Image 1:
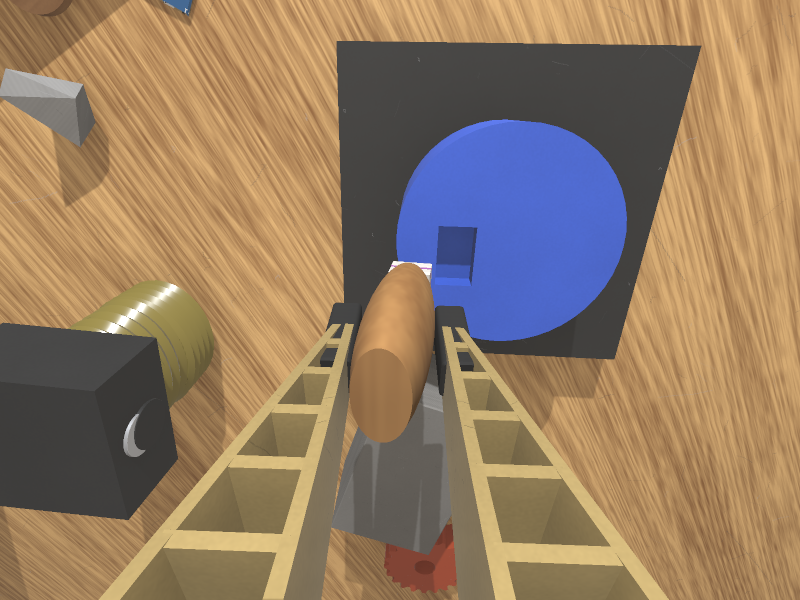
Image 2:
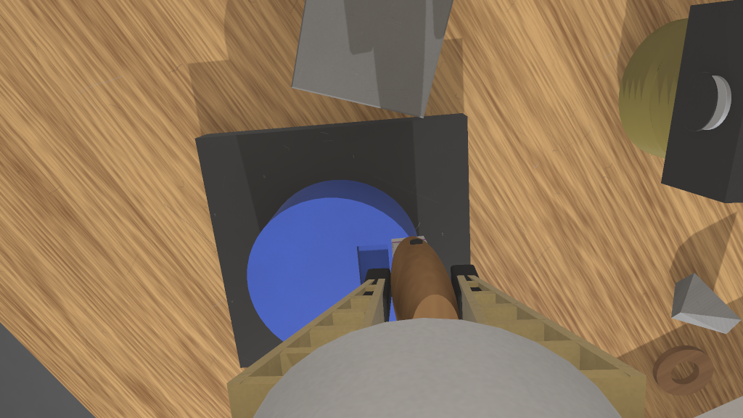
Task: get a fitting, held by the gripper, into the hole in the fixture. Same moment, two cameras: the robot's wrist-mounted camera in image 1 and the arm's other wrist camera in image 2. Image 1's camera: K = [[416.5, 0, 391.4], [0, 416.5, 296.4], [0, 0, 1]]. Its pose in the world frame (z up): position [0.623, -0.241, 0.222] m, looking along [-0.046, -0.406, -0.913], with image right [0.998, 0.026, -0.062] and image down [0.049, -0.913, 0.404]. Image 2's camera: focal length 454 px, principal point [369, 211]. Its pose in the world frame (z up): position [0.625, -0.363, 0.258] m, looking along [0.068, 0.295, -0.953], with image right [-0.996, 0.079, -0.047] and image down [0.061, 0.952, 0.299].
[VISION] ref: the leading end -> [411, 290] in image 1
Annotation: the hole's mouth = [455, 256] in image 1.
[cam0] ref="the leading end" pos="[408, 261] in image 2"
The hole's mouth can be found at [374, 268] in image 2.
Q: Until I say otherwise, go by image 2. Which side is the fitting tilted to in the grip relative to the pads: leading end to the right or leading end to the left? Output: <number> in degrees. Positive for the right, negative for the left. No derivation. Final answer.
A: -8
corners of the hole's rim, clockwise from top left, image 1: [438, 226], [477, 227], [471, 286], [434, 284]
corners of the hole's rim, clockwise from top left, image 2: [356, 246], [387, 244], [391, 290], [361, 292]
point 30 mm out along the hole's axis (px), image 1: [463, 291]
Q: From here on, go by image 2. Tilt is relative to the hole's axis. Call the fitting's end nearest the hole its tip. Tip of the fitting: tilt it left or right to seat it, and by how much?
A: Right by 6°
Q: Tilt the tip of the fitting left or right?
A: Right
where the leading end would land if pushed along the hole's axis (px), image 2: [407, 249]
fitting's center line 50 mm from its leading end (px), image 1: [383, 387]
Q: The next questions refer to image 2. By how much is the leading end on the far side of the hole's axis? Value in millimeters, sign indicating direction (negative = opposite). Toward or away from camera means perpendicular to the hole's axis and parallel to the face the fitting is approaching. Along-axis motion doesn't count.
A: -9
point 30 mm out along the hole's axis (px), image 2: [371, 304]
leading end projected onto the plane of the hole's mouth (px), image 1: [412, 276]
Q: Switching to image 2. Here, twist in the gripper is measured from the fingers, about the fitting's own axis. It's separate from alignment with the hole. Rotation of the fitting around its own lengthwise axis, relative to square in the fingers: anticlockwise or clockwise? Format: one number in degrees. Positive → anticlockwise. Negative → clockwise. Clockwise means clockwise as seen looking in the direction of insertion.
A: 0
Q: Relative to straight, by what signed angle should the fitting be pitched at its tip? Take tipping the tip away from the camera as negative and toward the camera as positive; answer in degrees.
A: +2°
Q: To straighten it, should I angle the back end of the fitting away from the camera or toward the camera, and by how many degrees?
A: Away from the camera, 2 degrees
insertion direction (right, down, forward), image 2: [0.05, -0.30, 0.95]
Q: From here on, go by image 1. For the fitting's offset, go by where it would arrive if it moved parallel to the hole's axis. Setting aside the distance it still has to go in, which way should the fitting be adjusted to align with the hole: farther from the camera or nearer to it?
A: Nearer
